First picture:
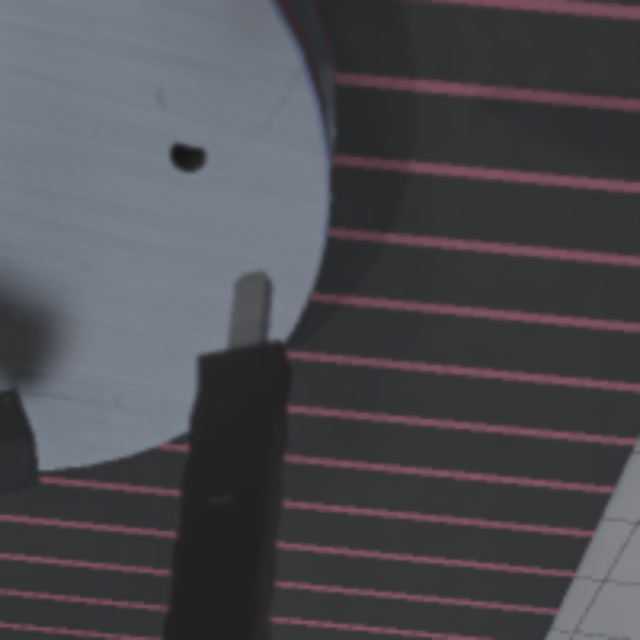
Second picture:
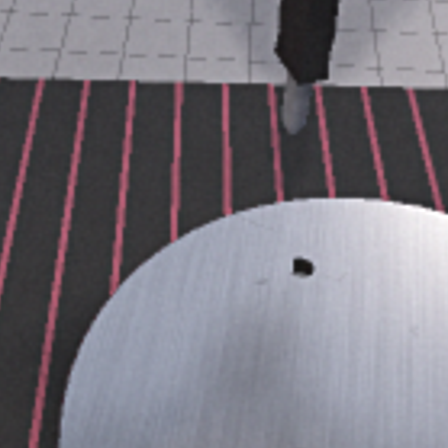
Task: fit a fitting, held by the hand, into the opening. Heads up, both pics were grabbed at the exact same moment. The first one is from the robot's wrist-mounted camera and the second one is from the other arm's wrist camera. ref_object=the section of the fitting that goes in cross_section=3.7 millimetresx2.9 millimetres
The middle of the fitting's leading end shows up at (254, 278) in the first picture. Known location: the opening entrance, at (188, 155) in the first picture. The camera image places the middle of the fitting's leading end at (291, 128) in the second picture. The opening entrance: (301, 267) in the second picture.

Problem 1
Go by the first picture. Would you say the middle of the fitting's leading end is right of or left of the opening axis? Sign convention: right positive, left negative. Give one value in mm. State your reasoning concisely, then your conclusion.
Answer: Tip at (254, 278), opening at (188, 155)
Gap along the axis ≈ 20.6 mm
Pushed straight in, it lands at (269, 137)
Its miss has a component of 78.8 px right
Scale that way ≈ 9.81 px/mm
Offset = 78.8 / 9.81 = 8.0 mm
=> 8.0

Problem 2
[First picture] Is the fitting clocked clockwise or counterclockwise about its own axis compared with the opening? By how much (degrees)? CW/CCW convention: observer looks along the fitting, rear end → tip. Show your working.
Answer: Across its tip, its midline runs from (242, 280) to (266, 275)
Matched to the opening, that would run from (242, 275) to (266, 280)
So it's rolled about 30° counterclockwise
=> 30° counterclockwise

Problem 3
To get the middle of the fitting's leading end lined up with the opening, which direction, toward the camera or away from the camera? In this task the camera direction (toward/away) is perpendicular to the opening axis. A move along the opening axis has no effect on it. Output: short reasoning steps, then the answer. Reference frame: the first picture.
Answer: The first picture: tip at (254, 278), opening at (188, 155)
The second picture: tip at (291, 128), opening at (301, 267)
Let g be the gap along the axis, d the offset away from the first picture's camera, and s the offset to the right in the first picture
s ≈ 8.0 mm
In the first picture it looks 9.1 mm out along the axis: 0.59 g + 0.81 d - 0.04 s = 9.1
In the second picture it looks -4.4 mm across the axis (right is positive): 0.99 d - 0.14 s = -4.4
Solving: g = 20.5 mm, d = -3.3 mm
=> away

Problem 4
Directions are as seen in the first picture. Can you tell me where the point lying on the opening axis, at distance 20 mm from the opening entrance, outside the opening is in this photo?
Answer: (167, 290)

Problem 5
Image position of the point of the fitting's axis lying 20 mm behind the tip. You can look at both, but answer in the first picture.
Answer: (238, 438)

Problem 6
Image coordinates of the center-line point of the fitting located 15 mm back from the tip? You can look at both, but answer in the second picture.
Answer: (304, 42)

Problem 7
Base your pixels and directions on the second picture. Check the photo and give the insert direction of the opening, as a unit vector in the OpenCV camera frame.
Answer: [-0.01, 0.73, 0.69]

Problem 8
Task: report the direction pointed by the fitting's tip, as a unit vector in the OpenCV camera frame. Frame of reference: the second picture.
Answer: [-0.02, 0.73, 0.68]

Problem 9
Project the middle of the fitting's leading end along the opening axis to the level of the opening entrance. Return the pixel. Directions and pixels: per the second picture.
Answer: (278, 227)

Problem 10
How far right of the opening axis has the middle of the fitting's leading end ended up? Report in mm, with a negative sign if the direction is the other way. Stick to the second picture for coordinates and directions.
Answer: -4.2

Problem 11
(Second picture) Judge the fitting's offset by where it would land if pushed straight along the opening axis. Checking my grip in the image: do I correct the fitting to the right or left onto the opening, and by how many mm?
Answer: Right, 4.2 mm
